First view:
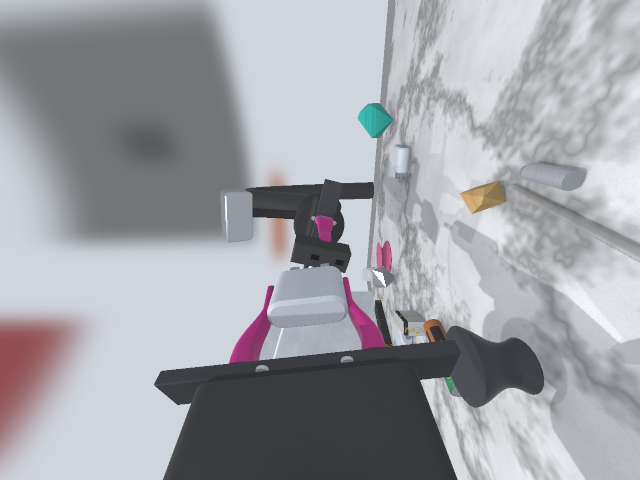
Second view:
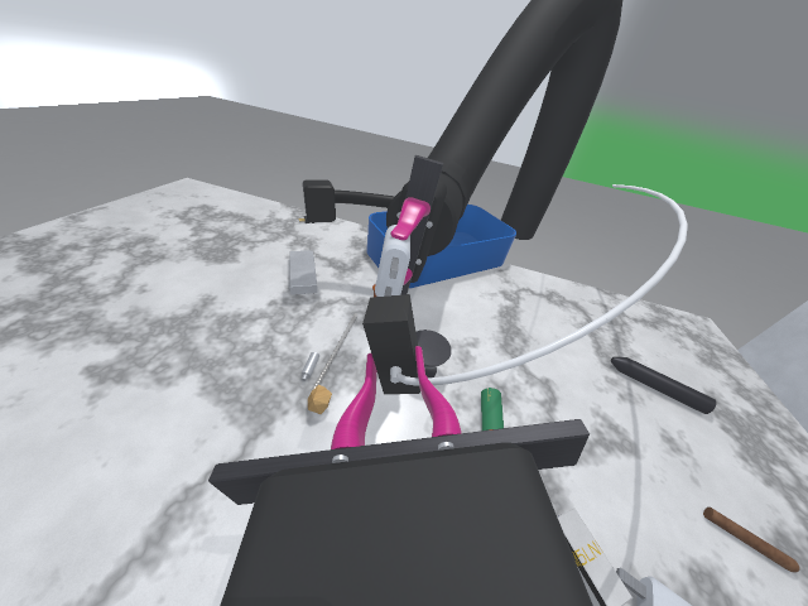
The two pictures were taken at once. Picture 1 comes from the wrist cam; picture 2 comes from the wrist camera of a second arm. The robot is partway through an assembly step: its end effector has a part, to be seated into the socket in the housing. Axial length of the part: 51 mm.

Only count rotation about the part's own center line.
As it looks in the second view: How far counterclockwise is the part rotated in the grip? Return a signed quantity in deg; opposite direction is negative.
0
